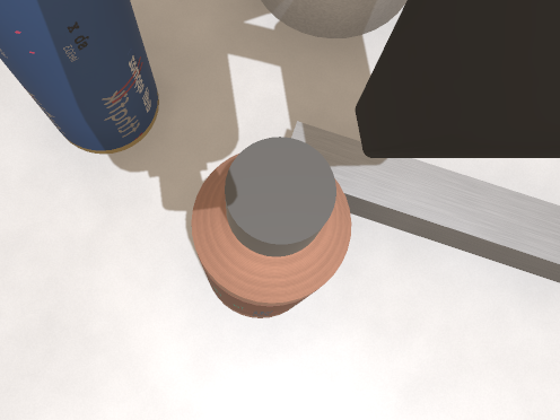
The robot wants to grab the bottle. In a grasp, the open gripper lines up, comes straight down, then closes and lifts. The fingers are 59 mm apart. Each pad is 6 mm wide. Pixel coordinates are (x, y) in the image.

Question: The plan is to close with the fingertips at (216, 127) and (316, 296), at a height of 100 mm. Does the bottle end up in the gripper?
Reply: Yes.
